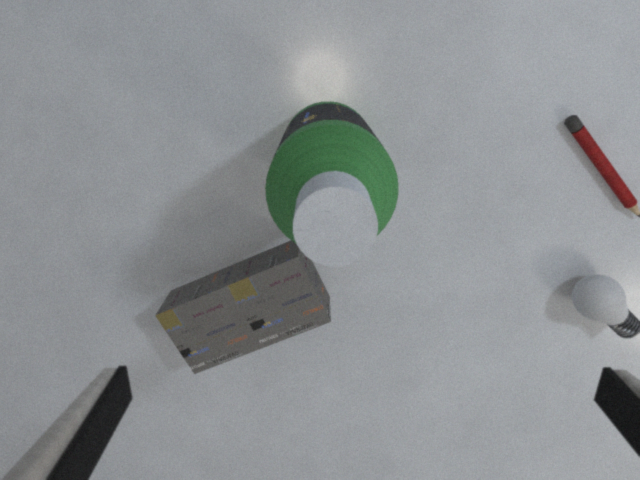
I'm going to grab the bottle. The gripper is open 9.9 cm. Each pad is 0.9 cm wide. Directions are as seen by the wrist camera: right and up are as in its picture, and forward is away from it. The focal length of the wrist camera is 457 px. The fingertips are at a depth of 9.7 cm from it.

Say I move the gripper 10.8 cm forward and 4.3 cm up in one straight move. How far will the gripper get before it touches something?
All the way

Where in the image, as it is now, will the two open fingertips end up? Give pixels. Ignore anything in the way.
[229, 209] and [450, 210]

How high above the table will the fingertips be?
8.6 cm

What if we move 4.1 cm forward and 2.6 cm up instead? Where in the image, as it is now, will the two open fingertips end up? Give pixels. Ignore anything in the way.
[186, 252] and [515, 254]

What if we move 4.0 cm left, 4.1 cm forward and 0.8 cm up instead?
[54, 312] and [383, 313]

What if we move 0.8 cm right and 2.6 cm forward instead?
[202, 351] and [568, 352]

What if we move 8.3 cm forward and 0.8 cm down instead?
[217, 336] and [469, 337]
